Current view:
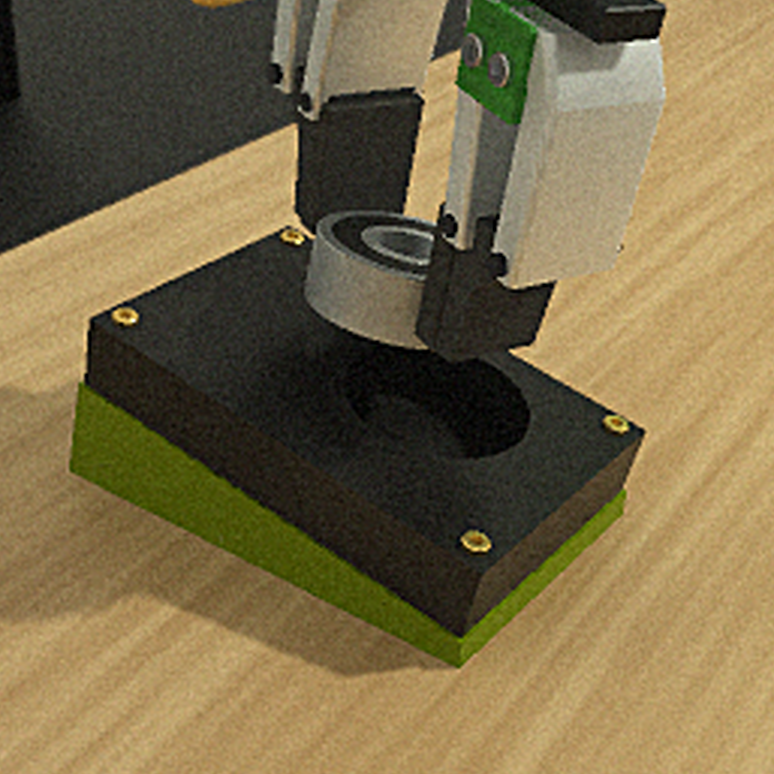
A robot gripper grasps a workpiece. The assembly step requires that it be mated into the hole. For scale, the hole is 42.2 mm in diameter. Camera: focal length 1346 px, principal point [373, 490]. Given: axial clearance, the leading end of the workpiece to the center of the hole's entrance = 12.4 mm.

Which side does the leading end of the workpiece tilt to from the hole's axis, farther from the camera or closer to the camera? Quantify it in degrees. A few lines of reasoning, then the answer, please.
Leading end at [397, 308]
10 mm back along its center line: [407, 266]
If it were straight, that would be at [406, 270]
The difference has a component of 4.4 px farther from the camera
At about 2.34 px/mm, that's 4.4 / 2.34 = 1.9 mm
Its rear end leans asin(1.9 / 10) = 11° that way, so its leading end points closer to the camera
Answer: 11° closer
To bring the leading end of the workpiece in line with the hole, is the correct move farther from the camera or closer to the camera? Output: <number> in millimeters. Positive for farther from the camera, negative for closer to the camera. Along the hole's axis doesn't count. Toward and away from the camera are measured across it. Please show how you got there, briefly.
Leading end at [397, 308], hole at [437, 397]
Gap along the axis ≈ 12.4 mm
Pushed straight in, it lands at [386, 354]
Its miss has a component of 29.2 px farther from the camera
Scale that way ≈ 2.53 px/mm
Offset = 29.2 / 2.53 = 11.5 mm
Answer: -11.5
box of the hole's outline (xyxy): [343, 341, 529, 459]
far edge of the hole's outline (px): [449, 347]
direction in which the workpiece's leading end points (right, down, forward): [-0.21, 0.85, 0.48]
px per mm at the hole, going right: 4.5
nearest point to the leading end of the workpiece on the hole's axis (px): [450, 351]
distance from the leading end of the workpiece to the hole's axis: 17.9 mm
